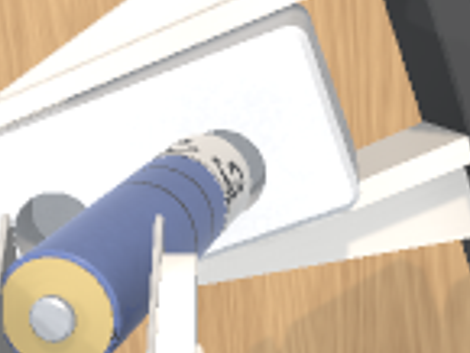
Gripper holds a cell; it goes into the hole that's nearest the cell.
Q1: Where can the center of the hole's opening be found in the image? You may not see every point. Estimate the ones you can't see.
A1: [221, 174]

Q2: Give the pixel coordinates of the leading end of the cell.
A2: [204, 181]

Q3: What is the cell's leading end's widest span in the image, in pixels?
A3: 93 px

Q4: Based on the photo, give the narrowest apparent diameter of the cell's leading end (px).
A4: 87 px

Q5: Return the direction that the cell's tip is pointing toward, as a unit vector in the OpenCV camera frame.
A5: [0.28, -0.38, 0.88]

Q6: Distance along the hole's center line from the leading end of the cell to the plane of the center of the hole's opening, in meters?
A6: Can't tell exactly when looking along the axis: about 0.017 to 0.035 m. A side view would settle it.

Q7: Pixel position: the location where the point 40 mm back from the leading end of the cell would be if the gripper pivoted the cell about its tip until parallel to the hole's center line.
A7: [163, 305]

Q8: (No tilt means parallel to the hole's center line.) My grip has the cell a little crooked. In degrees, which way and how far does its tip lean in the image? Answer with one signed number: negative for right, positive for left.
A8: -11°

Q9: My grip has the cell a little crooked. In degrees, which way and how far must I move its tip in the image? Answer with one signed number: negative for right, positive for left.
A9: 11°

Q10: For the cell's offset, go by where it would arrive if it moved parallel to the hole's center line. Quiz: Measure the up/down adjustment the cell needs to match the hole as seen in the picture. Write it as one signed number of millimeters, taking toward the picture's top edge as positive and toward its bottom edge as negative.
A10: -5 mm

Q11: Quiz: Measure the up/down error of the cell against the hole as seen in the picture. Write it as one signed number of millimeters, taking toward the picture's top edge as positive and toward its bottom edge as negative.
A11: +5 mm

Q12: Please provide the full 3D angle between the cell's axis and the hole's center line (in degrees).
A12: 11°
